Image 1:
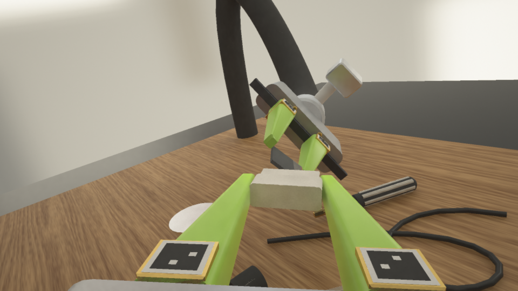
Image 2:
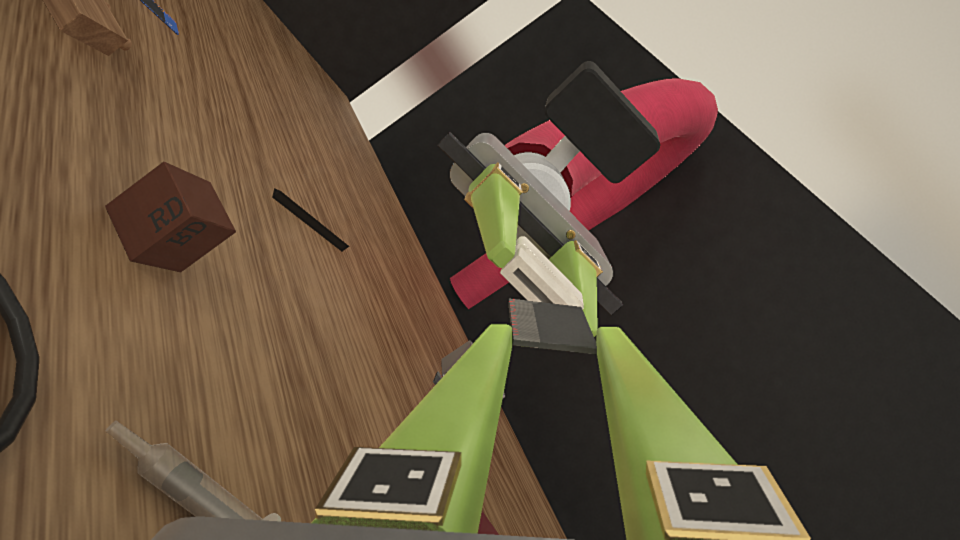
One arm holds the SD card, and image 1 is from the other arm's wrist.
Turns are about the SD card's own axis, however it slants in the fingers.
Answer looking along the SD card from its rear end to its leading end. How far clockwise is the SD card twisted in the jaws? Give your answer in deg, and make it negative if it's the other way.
8.3

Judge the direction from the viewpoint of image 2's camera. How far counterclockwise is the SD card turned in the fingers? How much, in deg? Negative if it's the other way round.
-8.3

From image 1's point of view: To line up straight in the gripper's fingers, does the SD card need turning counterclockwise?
no

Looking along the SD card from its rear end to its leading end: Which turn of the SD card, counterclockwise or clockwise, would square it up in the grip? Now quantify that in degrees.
8.3 deg counterclockwise
